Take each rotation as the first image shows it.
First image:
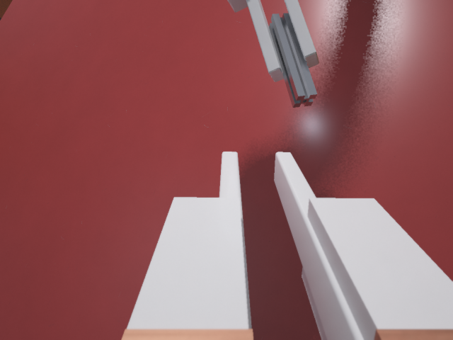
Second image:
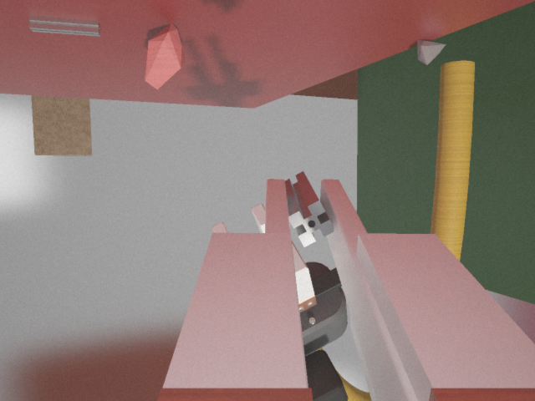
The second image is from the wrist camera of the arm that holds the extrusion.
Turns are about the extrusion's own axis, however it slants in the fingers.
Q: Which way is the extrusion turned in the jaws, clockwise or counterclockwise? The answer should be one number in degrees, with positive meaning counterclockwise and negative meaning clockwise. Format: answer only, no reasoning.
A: -29.4
